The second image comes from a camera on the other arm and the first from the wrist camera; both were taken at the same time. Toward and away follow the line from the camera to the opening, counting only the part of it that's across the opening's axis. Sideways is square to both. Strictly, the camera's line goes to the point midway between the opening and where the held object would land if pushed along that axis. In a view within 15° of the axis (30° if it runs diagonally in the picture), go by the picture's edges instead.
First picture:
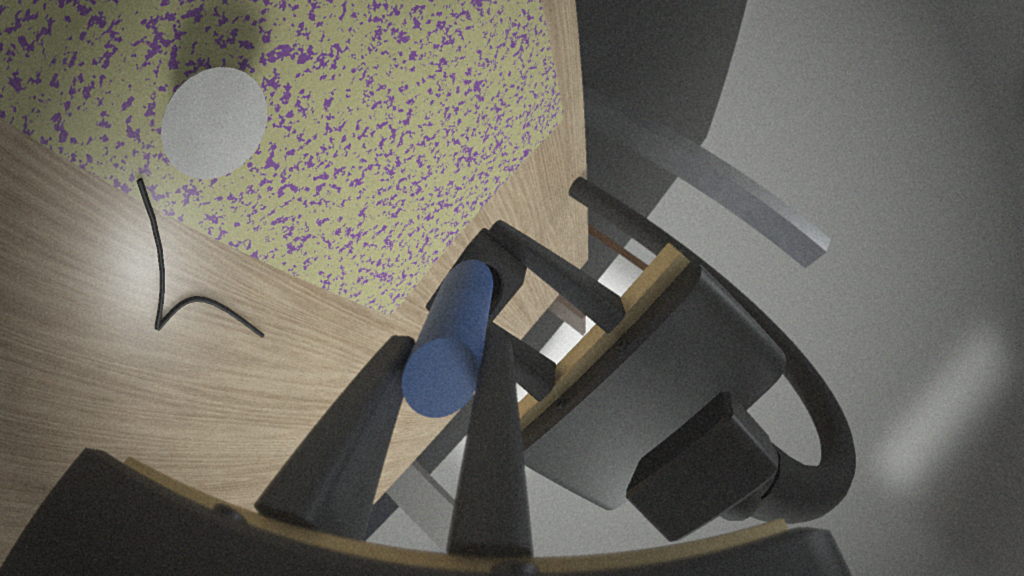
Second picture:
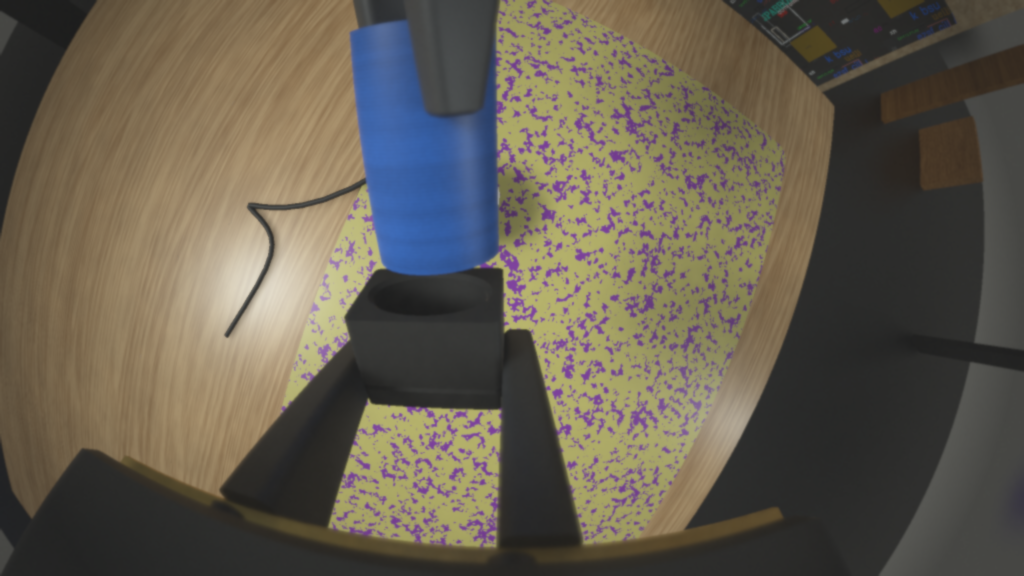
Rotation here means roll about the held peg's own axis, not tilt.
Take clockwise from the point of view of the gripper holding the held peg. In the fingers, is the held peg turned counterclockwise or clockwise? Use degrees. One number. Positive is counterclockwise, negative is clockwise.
-26.1

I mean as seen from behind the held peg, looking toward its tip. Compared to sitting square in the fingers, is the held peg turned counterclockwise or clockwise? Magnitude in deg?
clockwise, 26.1°

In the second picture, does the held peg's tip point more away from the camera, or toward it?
away

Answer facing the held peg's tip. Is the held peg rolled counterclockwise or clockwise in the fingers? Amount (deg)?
counterclockwise, 26.1°

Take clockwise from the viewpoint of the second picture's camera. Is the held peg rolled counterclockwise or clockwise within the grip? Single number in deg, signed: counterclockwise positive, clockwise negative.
-26.1
